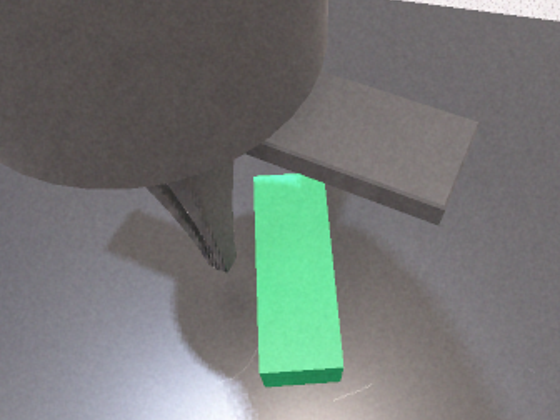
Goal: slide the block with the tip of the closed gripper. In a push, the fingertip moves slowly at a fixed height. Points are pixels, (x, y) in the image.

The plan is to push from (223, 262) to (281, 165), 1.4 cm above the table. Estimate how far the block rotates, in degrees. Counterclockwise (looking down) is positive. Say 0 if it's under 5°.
-12
